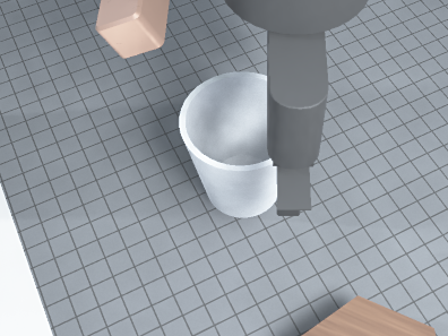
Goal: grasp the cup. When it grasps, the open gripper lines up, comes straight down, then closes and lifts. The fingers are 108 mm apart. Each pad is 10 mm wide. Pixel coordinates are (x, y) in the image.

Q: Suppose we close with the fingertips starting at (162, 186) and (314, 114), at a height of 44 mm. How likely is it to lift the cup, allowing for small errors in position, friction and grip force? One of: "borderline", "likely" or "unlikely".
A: likely
